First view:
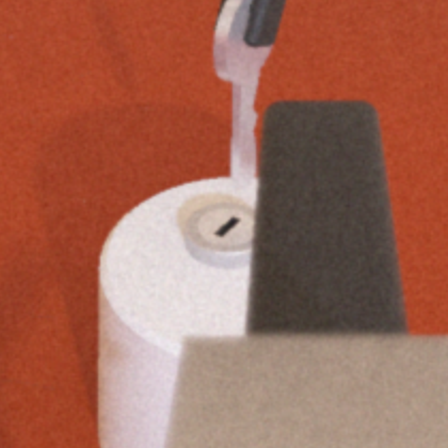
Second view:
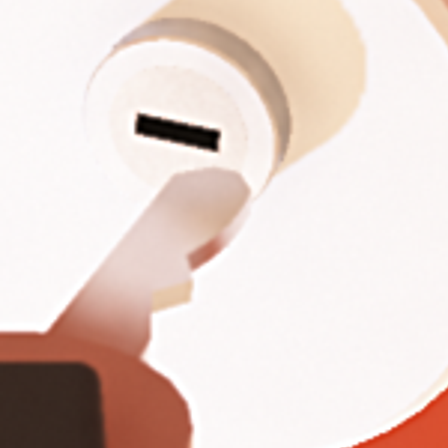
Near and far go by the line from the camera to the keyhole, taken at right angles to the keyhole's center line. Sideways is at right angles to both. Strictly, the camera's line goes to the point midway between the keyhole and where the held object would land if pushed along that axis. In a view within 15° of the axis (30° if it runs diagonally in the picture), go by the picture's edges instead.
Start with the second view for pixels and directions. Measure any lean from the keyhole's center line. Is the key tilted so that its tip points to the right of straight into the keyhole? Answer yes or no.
yes
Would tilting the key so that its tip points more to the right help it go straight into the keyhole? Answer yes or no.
no
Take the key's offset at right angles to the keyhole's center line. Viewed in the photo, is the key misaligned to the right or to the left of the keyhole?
Right
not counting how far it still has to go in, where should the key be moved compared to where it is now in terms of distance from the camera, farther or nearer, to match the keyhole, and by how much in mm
farther, 3.3 mm
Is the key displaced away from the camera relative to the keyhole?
No
